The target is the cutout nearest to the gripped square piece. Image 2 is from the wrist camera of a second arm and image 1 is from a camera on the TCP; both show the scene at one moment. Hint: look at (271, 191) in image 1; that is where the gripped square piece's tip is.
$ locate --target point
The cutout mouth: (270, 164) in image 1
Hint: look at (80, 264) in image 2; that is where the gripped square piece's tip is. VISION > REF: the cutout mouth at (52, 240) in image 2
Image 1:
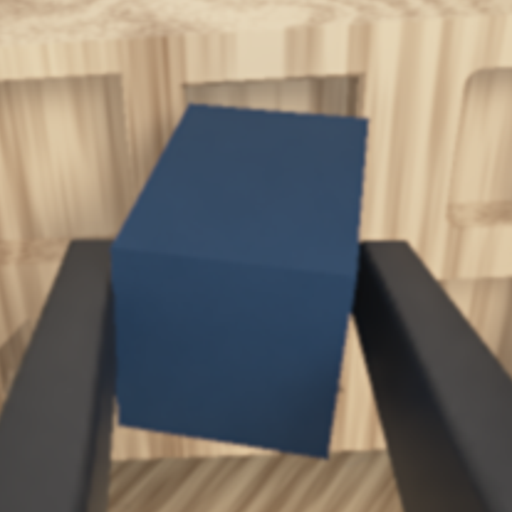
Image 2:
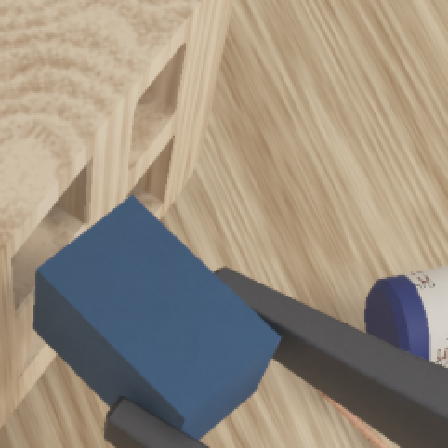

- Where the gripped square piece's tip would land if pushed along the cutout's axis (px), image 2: (50, 245)
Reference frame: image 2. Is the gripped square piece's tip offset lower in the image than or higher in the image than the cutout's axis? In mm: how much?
1.0 mm lower
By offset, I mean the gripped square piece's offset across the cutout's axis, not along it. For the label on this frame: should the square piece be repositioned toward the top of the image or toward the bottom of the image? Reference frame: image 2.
Top
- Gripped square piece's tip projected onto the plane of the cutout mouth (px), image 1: (266, 169)
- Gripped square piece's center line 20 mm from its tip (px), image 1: (253, 254)
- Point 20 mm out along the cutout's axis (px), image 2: (127, 287)
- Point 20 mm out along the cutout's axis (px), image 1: (283, 220)
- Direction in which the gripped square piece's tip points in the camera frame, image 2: [-0.67, -0.71, 0.23]
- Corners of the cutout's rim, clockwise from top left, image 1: (183, 88), (359, 78), (348, 232), (191, 240)
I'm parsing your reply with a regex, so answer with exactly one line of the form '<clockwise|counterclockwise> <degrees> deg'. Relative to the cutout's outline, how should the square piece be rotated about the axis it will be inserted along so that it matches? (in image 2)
counterclockwise 3.6 deg
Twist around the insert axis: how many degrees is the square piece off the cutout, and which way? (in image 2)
3.6°, clockwise
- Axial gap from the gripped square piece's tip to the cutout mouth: 8.1 mm
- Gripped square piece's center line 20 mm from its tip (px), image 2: (142, 325)
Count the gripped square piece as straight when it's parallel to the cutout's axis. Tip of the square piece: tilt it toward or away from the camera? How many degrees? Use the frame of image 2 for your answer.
Toward, 5.3°
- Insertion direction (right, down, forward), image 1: [0.01, -0.56, 0.83]
